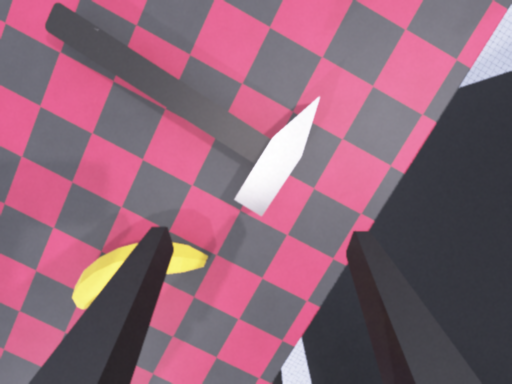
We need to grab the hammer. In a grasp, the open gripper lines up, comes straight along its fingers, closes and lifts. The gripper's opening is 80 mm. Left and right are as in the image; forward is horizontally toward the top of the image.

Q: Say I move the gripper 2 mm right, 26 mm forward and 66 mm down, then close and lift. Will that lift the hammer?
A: No

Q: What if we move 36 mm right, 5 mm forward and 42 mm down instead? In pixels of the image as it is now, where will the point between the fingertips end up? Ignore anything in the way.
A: [318, 208]

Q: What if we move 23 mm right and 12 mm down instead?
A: [306, 232]

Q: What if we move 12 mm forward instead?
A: [259, 213]

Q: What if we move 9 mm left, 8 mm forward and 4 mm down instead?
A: [241, 220]

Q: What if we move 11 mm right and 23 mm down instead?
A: [280, 224]

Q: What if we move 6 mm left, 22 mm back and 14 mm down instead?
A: [247, 270]

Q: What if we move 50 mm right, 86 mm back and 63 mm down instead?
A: [327, 321]
